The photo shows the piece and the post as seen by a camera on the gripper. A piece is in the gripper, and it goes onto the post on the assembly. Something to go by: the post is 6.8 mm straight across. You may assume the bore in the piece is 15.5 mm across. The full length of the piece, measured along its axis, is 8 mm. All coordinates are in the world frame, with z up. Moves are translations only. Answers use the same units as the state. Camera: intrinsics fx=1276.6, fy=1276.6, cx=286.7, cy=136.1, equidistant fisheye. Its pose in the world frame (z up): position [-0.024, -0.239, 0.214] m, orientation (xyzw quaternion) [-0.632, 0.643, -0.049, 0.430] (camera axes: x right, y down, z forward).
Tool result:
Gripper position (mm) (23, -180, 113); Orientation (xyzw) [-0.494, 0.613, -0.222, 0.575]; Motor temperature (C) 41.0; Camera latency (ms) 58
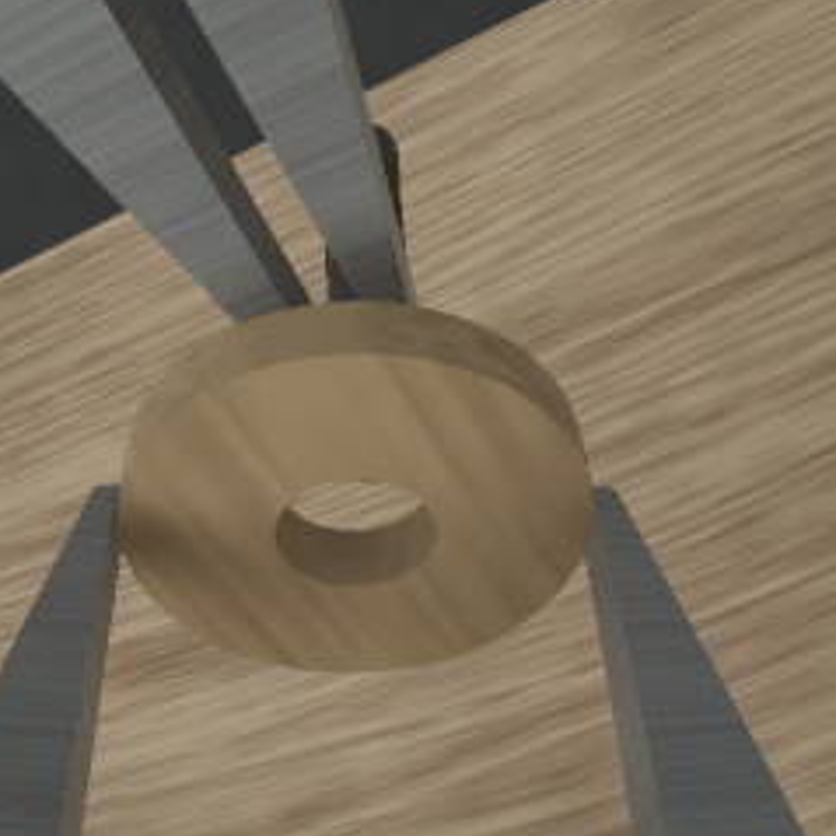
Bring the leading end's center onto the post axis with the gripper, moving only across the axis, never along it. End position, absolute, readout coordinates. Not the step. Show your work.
Now at (23, -180, 113)
Move by (1, -2, 0)
x: 23 + 1 = 24
y: -180 - 2 = -182
z: 113 + 0 = 113
So: (24, -182, 113)
